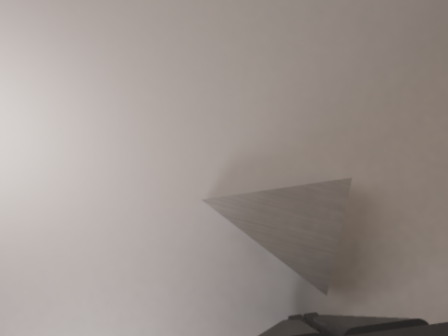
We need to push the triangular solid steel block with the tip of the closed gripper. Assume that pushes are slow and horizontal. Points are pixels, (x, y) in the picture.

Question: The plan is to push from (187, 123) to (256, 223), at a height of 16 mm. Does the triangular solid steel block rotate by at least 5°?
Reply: Yes.
